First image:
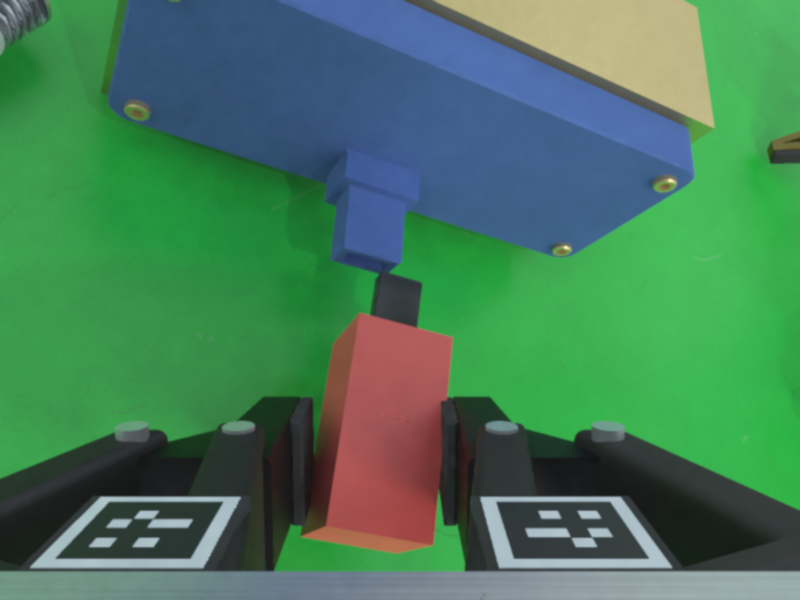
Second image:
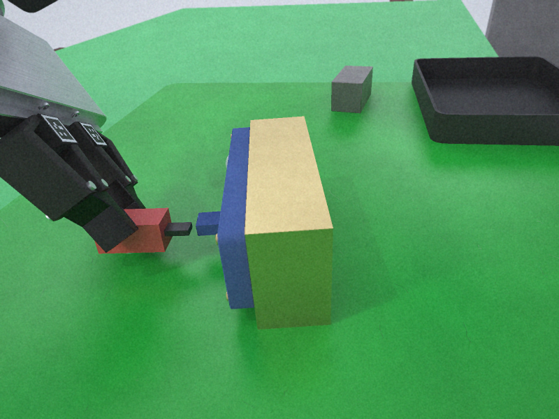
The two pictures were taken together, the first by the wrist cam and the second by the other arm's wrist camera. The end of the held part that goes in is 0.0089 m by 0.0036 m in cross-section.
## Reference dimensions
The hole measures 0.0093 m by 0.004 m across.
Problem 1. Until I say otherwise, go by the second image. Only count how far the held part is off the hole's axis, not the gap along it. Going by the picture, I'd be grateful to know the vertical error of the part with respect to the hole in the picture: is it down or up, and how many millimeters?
Down, 2 mm
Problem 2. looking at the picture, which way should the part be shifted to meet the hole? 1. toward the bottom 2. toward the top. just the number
2
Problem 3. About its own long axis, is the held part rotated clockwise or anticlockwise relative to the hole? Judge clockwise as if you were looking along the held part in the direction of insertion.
Anticlockwise
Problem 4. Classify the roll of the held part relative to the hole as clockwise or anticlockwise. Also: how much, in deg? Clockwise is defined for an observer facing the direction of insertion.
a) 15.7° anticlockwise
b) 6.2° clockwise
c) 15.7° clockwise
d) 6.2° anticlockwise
d
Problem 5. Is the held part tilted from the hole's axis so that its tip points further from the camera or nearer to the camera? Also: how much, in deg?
3.1° nearer
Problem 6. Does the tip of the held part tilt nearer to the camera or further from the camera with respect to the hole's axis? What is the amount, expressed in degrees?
3.1° nearer
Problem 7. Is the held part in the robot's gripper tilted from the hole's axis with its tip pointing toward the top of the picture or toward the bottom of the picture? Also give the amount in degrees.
2.2° down
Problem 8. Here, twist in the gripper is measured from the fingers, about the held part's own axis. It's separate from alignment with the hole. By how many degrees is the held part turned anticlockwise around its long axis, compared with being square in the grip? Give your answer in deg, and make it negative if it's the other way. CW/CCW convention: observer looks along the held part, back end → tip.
-20.9
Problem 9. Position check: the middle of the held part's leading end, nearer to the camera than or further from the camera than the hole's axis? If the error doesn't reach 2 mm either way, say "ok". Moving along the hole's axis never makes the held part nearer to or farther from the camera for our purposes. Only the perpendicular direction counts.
Nearer
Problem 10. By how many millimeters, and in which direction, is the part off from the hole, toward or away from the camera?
7 mm toward the camera
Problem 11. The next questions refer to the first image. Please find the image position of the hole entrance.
(365, 262)
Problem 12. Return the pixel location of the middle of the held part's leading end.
(399, 280)
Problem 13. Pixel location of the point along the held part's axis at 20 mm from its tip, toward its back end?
(386, 374)
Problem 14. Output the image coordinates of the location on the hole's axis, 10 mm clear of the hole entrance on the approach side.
(361, 308)
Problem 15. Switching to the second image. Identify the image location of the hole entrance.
(197, 224)
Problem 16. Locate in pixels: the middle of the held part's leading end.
(190, 228)
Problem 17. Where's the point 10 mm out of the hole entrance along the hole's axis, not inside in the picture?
(180, 225)
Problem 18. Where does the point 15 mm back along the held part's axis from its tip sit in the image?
(163, 229)
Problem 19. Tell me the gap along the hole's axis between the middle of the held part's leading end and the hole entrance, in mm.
3
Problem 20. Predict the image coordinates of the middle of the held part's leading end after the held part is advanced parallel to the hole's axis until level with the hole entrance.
(195, 228)
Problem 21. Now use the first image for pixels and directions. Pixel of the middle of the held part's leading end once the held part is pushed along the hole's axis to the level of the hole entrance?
(399, 266)
